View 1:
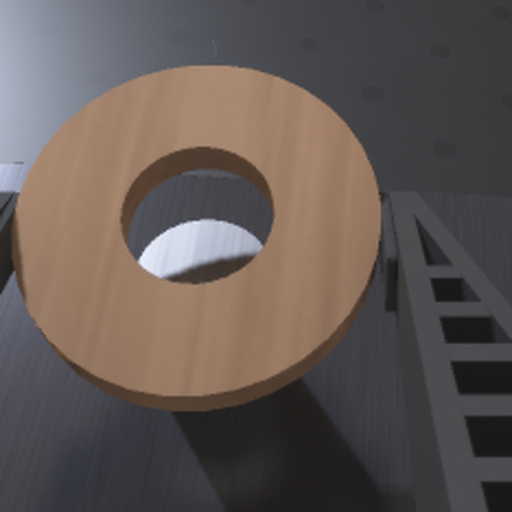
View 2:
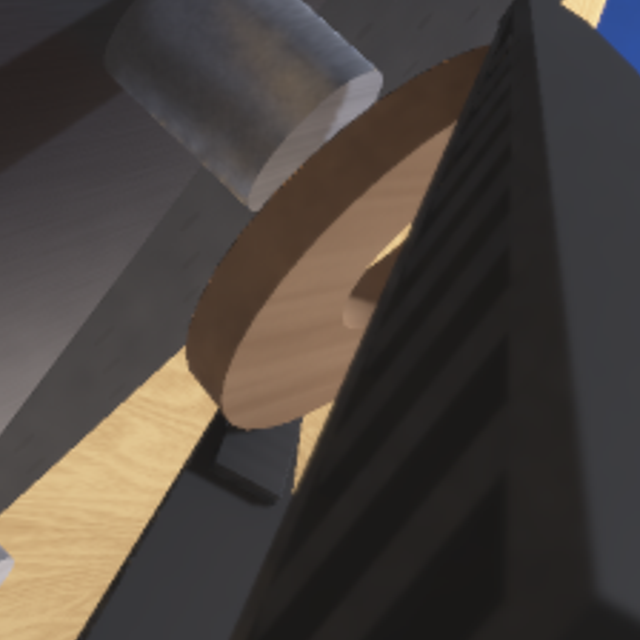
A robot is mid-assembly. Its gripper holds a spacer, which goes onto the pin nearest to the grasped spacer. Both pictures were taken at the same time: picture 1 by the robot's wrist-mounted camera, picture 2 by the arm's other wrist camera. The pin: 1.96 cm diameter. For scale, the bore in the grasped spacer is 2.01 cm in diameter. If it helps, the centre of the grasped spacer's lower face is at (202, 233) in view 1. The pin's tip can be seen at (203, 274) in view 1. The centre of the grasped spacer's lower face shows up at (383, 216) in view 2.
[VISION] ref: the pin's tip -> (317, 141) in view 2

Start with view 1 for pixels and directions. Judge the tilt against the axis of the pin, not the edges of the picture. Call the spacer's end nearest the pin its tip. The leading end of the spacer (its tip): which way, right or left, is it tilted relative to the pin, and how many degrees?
Right, 3°
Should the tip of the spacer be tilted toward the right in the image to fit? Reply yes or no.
no
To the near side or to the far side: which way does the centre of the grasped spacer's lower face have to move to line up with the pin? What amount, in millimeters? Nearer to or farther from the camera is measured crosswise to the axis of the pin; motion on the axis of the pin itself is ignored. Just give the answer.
1.0 mm to the far side
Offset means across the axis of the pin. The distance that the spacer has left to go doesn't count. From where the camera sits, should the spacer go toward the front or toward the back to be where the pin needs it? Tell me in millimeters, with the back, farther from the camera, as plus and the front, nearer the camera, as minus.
+1.0 mm
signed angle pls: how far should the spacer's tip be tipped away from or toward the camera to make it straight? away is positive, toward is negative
-10°
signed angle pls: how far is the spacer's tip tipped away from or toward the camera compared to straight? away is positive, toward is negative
+10°
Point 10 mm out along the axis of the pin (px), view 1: (198, 231)
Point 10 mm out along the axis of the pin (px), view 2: (385, 204)
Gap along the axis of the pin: 10.8 mm
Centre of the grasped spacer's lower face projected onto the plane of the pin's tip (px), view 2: (309, 146)
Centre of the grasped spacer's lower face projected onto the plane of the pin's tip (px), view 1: (206, 279)
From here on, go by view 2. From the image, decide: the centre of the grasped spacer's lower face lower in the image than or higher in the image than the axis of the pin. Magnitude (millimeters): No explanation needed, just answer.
0.9 mm lower
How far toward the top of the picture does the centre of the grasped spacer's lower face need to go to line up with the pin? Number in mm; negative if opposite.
0.9
